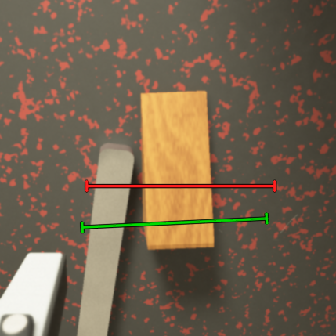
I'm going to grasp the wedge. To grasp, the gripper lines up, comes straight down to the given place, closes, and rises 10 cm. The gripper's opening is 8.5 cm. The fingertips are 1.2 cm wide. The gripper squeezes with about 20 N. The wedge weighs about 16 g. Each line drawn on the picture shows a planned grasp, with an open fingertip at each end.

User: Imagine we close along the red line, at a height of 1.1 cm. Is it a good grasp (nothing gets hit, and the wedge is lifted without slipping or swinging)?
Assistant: Yes.
